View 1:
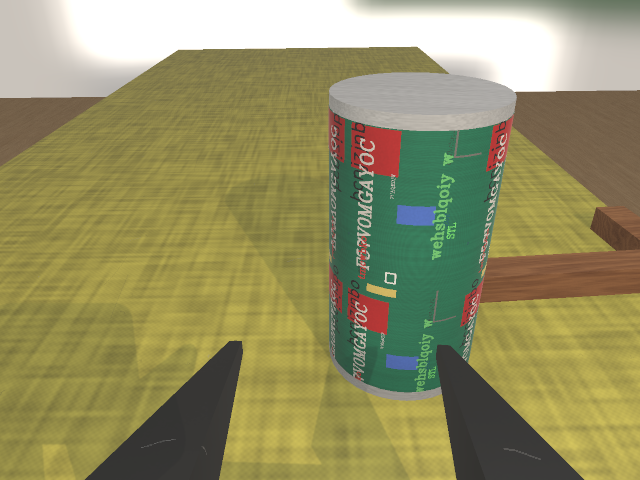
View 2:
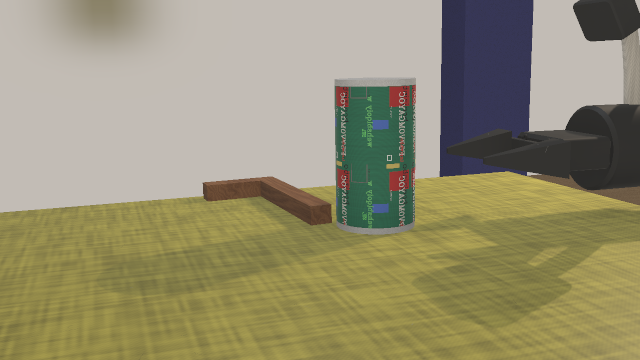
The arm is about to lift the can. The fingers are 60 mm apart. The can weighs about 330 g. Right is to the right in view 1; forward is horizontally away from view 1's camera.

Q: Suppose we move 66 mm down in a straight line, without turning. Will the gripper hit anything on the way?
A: Yes
